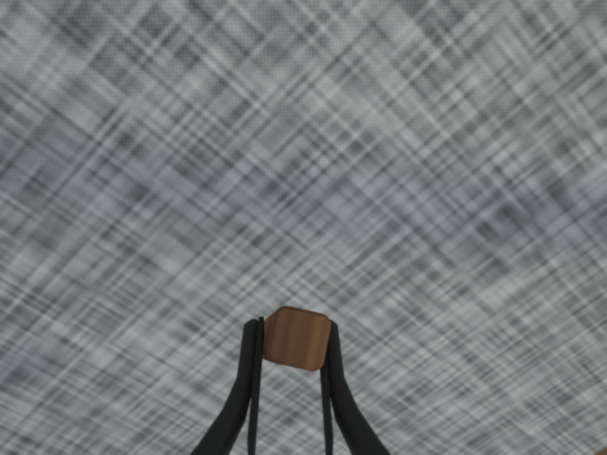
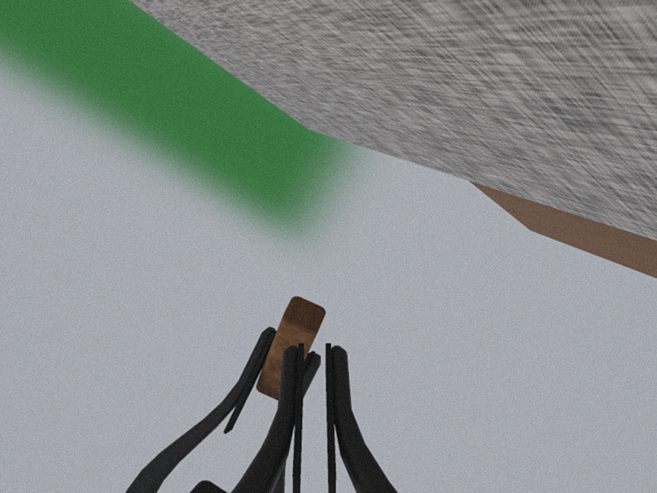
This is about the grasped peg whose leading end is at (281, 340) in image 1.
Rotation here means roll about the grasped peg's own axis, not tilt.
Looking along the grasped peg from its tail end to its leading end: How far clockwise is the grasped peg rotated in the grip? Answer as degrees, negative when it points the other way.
12
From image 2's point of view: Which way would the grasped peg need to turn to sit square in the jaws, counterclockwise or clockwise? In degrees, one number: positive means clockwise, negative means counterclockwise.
12
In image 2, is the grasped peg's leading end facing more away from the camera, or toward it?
Toward
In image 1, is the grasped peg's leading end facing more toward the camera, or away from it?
Away
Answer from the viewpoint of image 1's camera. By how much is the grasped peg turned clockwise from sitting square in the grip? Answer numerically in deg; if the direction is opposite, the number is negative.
12
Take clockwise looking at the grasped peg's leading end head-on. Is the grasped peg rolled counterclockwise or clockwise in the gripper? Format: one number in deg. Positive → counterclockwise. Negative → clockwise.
12
